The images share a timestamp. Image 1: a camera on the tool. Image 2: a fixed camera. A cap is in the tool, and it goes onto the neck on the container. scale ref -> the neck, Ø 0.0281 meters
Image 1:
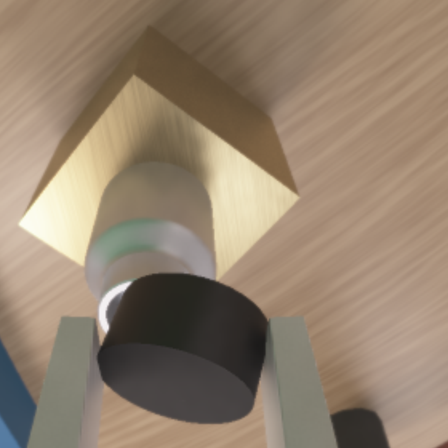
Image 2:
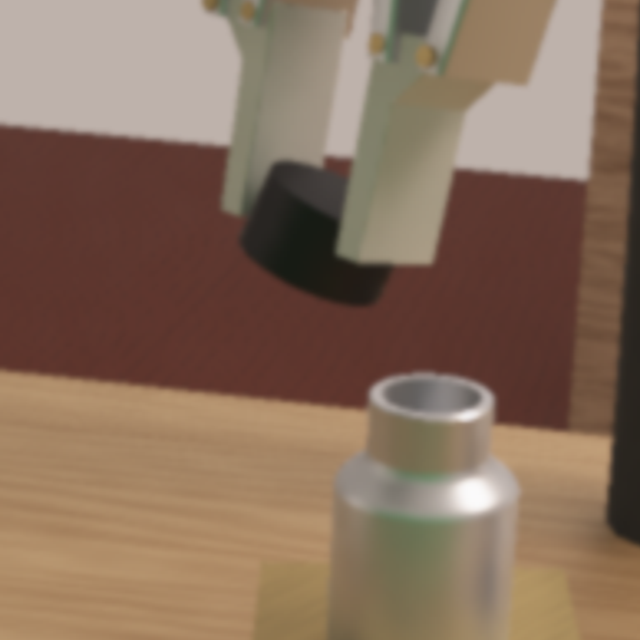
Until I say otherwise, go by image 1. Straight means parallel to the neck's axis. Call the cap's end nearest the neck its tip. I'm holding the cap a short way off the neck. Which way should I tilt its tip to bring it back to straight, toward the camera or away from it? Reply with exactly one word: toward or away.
away
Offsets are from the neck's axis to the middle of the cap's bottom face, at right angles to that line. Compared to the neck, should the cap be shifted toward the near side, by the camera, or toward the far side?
Toward the far side, 26.2 mm.
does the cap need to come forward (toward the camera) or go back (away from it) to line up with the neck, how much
back, 26.2 mm
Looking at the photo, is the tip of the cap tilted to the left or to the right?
To the right.
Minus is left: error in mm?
12.2 mm
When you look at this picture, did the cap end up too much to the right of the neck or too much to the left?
right
